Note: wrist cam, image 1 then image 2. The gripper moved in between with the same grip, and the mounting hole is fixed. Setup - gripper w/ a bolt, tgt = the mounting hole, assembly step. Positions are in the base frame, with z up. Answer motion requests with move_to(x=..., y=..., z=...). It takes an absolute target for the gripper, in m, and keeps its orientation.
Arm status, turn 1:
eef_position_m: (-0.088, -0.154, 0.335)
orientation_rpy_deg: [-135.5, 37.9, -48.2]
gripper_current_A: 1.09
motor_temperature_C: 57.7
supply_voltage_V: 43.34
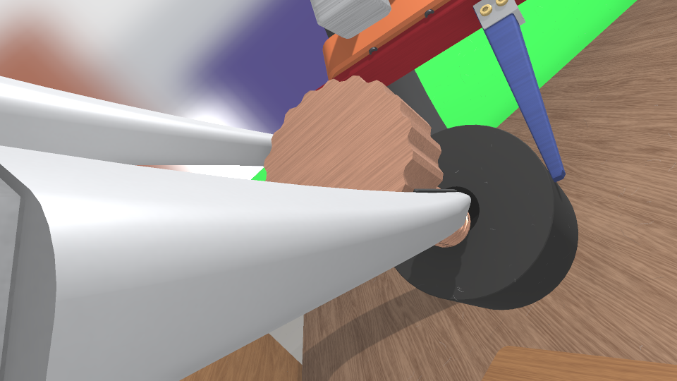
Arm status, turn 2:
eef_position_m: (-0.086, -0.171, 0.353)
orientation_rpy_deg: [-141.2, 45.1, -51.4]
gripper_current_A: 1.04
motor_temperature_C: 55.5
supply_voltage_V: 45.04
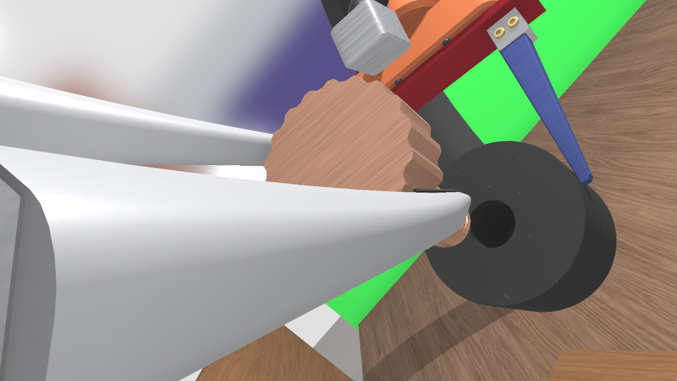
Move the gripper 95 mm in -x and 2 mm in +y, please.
move_to(x=-0.181, y=-0.169, z=0.353)
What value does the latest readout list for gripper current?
1.04 A
